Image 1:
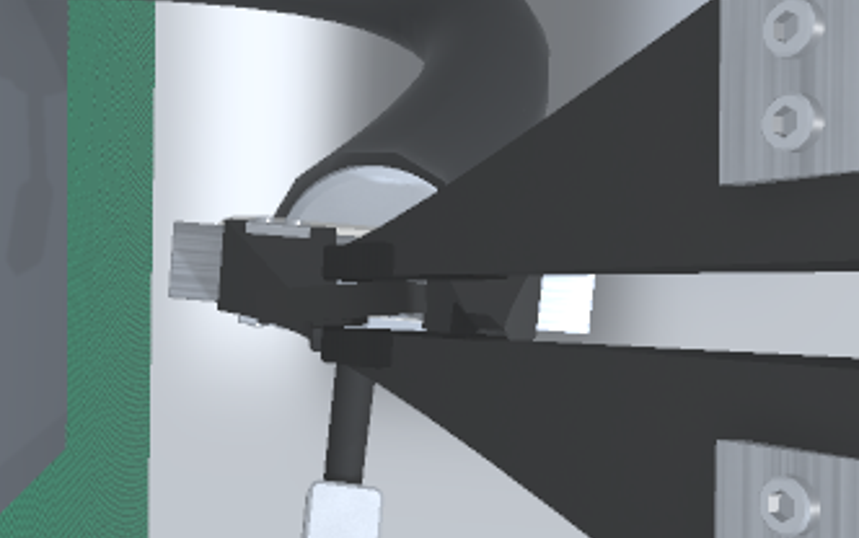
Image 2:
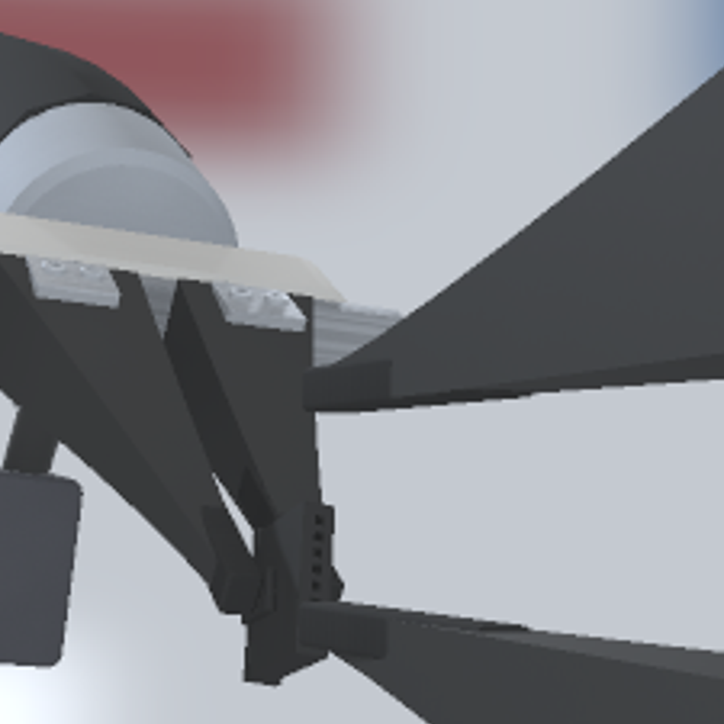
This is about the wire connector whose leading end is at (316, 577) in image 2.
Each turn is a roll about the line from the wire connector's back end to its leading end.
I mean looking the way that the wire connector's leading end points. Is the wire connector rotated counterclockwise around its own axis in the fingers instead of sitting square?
Yes
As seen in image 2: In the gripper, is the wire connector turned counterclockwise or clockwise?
Clockwise
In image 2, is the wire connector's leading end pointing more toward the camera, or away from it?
Toward
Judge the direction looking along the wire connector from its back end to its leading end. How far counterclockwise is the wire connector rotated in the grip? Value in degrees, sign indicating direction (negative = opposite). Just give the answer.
5
